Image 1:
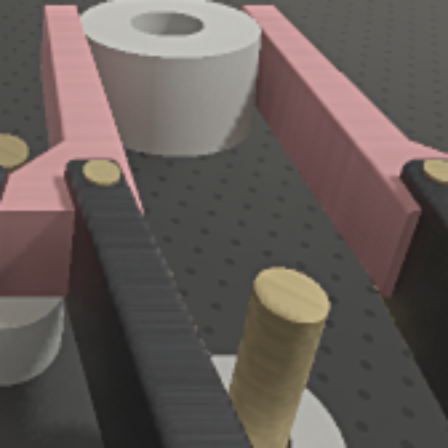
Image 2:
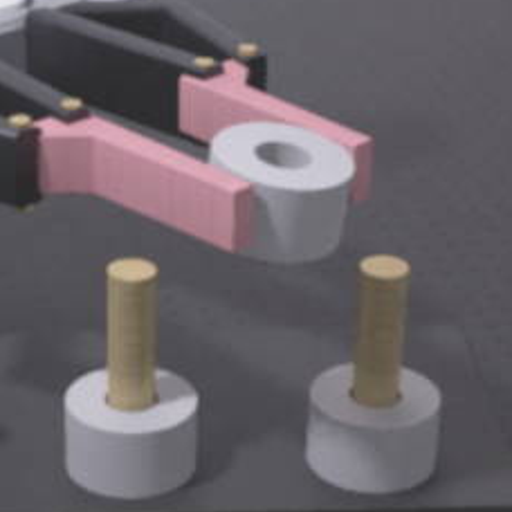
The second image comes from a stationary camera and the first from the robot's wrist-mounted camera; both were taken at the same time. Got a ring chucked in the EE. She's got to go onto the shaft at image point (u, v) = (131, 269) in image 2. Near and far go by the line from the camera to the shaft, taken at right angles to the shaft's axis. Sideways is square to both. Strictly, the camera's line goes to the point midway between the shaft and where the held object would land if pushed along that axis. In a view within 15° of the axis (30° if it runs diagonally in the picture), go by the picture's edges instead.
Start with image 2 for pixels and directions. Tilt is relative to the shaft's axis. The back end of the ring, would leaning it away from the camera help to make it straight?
Yes
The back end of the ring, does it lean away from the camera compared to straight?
No
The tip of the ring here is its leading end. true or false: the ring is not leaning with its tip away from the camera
false
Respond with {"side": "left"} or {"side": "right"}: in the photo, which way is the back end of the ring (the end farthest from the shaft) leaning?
{"side": "right"}
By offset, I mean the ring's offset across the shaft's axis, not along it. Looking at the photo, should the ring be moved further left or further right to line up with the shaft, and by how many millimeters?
Further left, 31 mm
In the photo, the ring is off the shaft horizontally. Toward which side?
The right side
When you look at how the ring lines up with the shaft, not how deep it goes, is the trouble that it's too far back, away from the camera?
No
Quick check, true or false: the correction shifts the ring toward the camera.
False
